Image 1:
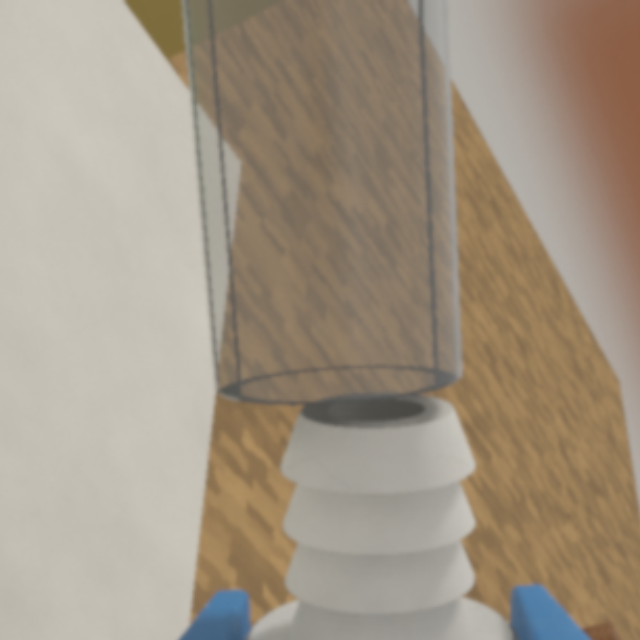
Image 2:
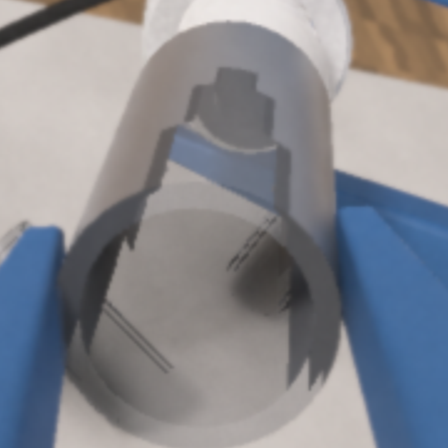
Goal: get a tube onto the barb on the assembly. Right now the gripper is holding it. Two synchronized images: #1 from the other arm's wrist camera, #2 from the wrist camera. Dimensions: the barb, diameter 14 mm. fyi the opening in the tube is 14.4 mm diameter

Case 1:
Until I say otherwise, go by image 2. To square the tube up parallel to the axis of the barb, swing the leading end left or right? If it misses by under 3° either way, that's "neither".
left
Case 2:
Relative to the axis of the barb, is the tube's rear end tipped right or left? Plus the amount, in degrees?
4° left
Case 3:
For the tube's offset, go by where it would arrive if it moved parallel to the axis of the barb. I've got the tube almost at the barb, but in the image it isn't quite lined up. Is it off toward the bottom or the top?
bottom
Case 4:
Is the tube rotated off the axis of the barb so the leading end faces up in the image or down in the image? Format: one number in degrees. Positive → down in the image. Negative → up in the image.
-1
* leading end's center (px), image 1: [338, 383]
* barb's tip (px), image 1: [376, 409]
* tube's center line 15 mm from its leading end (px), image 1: [325, 167]
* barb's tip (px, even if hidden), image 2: [253, 90]
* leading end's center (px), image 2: [230, 118]
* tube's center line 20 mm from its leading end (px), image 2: [217, 192]
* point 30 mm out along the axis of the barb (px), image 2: [269, 196]
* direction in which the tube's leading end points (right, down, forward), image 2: [0.07, -0.27, 0.96]
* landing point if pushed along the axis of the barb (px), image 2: [229, 113]
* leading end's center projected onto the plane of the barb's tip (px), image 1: [339, 405]
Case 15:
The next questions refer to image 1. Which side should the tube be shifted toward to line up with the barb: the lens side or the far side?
the lens side
